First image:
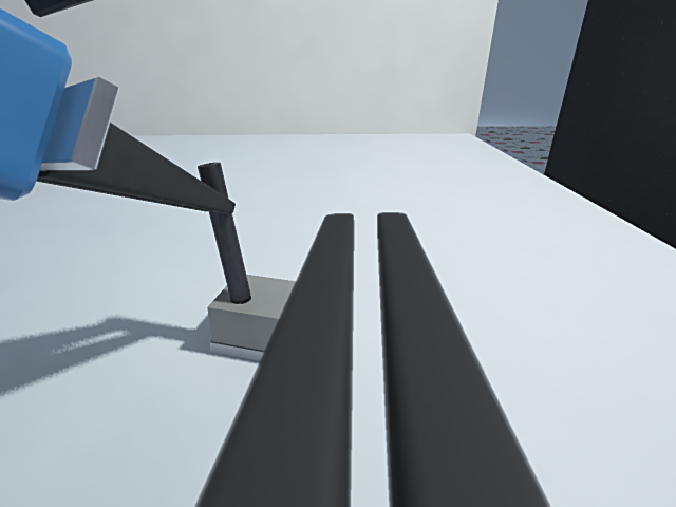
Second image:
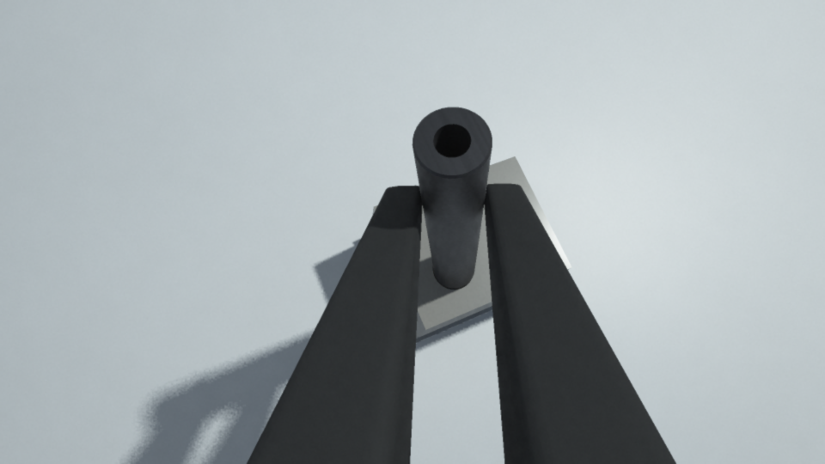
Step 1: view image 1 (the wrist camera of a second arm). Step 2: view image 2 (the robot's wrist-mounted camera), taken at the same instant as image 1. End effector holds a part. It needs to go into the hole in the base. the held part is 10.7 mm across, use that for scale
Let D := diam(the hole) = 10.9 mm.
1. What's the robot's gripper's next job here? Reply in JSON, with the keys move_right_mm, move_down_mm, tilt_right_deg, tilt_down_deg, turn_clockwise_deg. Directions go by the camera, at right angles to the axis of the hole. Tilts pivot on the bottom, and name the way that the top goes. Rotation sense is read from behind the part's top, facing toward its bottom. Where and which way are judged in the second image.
{"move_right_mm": 0.0, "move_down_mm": 0.0, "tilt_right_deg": 11, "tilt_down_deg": 1, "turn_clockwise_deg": 0}
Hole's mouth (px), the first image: (241, 298)
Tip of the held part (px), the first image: (240, 296)
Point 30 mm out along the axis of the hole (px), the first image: (235, 247)
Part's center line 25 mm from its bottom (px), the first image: (230, 252)
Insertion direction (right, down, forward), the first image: [-0.02, 0.88, 0.47]
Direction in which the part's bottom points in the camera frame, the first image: [0.13, 0.93, 0.35]
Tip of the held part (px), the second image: (454, 268)
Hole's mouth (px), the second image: (453, 269)
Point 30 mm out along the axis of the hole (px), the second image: (480, 235)
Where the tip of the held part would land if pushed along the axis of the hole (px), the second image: (453, 269)
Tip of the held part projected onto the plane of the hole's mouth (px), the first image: (241, 298)
